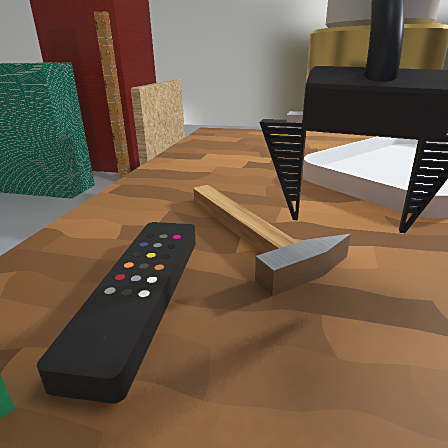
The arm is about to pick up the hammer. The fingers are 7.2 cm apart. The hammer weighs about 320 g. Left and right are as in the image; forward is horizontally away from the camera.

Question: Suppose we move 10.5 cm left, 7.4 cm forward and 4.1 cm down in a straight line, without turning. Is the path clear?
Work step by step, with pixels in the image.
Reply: Path of the gripper's tip: [346, 225] to [210, 230]
Height above the table: 4.4 cm to 0.4 cm
After 9.1 cm, a finger hits the hammer at [286, 234].
Answer: No.
